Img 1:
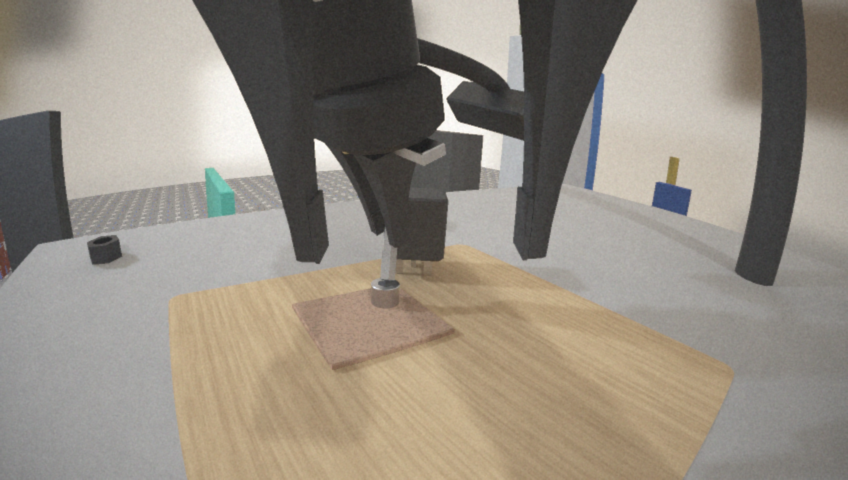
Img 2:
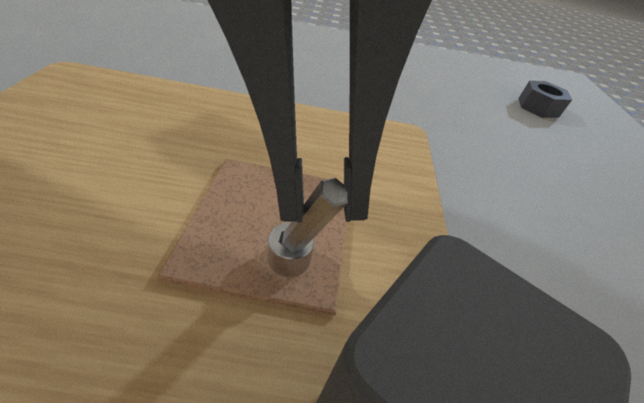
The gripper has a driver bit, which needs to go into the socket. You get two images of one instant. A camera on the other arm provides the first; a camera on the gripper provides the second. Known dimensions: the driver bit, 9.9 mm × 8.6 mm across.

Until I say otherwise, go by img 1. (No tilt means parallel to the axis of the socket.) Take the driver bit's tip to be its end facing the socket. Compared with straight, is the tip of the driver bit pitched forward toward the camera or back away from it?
The tip is pitched forward toward the camera.

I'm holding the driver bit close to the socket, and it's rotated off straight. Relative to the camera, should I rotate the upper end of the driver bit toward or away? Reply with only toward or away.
toward

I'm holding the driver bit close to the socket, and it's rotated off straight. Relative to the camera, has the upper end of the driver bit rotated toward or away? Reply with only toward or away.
away

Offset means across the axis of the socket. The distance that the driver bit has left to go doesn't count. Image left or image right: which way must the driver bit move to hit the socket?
Image left

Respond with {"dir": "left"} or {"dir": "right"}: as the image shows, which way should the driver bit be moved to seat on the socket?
{"dir": "left"}

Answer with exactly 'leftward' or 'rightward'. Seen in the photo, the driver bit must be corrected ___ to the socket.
leftward

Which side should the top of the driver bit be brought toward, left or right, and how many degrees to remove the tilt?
Left, 3°

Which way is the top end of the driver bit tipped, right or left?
It's tipped right.

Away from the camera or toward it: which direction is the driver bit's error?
Away from the camera.
